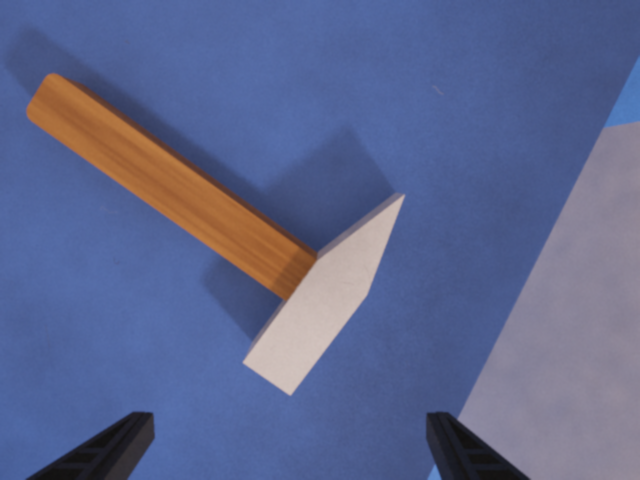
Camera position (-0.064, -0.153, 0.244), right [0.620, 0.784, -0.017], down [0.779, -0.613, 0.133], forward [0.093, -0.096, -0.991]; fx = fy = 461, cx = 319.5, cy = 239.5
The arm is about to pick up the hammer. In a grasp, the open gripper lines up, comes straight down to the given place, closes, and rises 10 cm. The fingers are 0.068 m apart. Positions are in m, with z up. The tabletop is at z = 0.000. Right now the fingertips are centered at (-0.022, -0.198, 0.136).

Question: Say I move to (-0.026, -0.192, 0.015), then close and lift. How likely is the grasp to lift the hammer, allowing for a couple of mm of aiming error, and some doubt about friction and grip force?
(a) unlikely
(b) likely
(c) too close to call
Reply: c

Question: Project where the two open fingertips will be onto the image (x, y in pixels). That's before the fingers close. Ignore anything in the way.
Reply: (248, 286) and (381, 285)
